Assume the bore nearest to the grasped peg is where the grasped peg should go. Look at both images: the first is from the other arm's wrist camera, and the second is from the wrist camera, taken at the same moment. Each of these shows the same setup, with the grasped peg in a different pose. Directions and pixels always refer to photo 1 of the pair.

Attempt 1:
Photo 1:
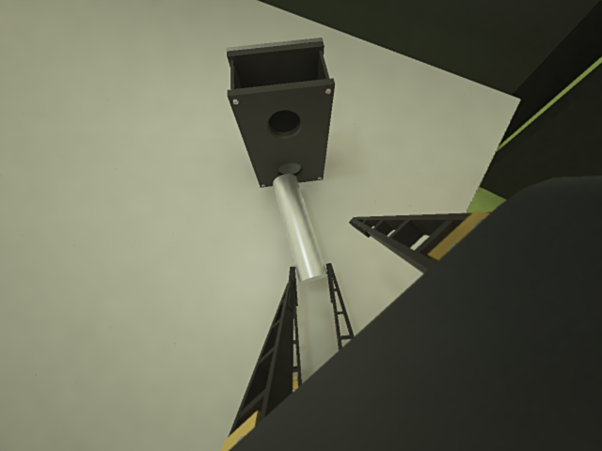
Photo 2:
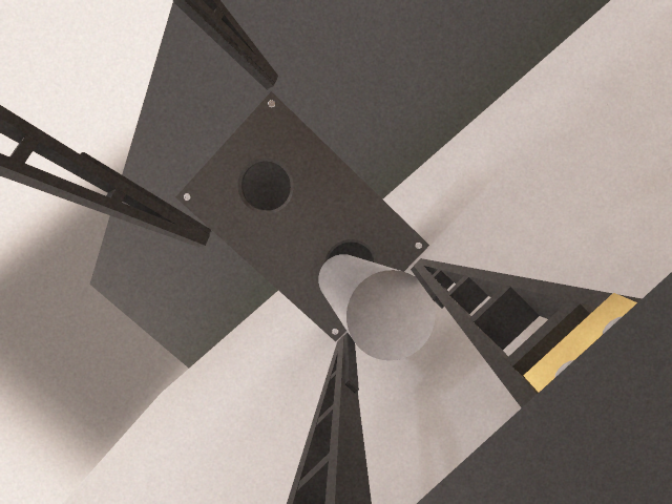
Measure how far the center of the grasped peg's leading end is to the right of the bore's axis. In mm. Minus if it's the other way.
-8.3

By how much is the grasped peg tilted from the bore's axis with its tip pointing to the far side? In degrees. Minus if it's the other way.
0
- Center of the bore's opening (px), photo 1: (290, 171)

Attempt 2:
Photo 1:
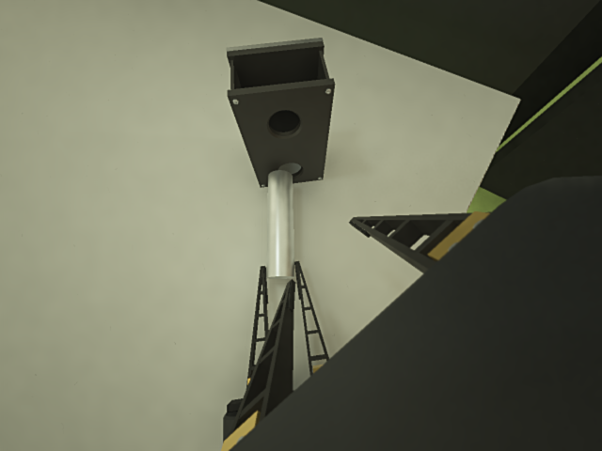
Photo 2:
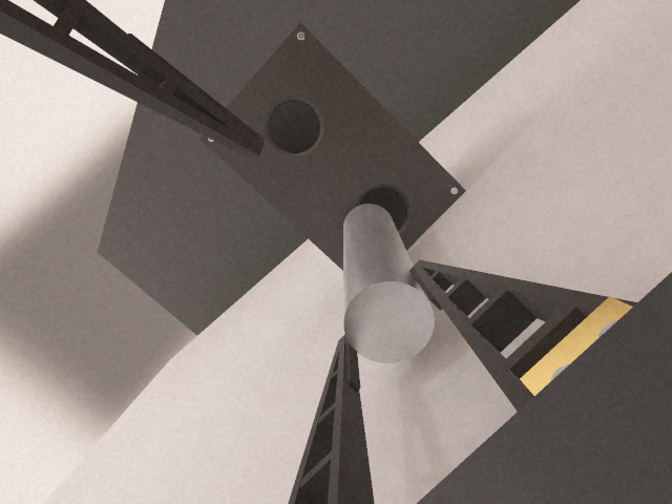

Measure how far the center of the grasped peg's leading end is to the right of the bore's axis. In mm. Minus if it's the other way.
-13.6

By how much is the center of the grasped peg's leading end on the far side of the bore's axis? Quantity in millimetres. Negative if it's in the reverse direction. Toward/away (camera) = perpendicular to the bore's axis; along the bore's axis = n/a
-0.7

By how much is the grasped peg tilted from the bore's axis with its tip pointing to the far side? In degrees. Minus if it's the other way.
-3
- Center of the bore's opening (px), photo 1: (290, 171)

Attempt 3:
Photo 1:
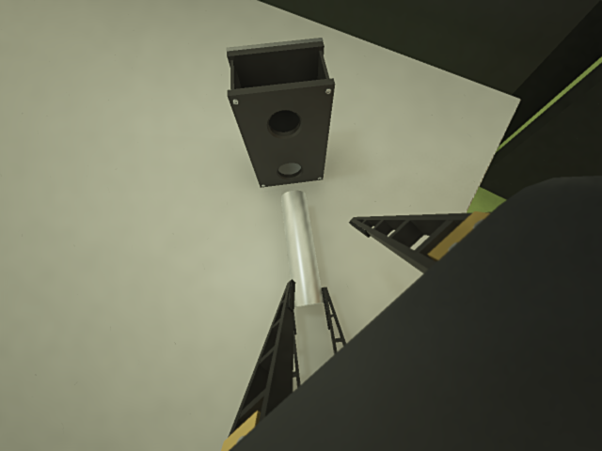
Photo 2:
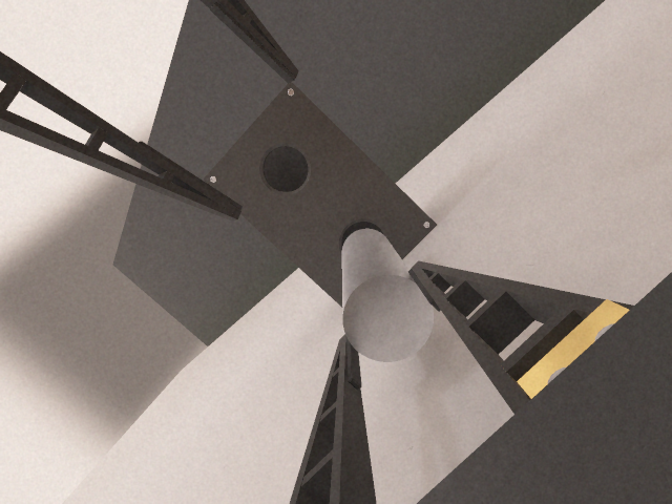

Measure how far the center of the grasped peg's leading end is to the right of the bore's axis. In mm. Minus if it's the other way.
0.0

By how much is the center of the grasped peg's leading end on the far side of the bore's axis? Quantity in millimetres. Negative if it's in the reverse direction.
0.0

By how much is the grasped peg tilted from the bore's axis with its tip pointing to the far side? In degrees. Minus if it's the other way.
0
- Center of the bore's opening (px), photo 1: (290, 171)

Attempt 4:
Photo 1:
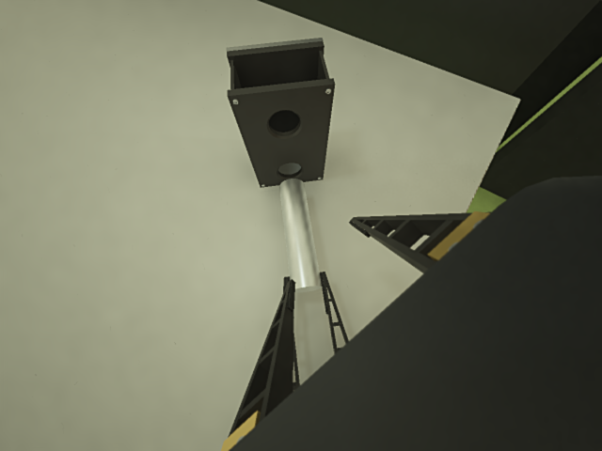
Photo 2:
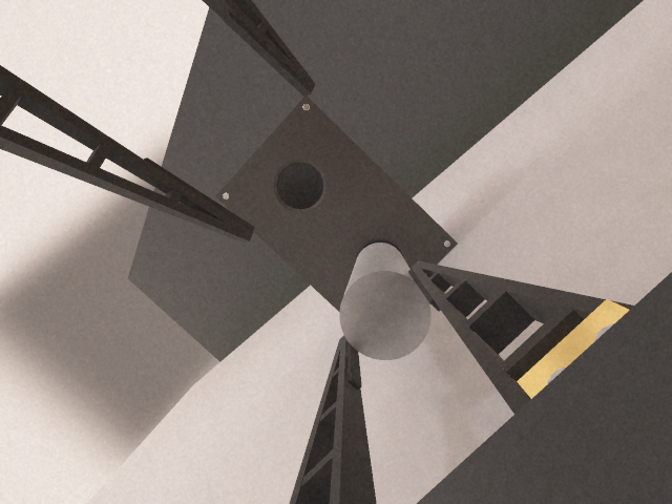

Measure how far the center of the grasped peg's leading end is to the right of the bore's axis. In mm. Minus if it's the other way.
-0.3

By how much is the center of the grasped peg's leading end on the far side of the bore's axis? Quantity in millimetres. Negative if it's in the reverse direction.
-2.3

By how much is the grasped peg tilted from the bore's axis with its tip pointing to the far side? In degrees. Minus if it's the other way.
4
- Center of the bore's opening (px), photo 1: (290, 171)
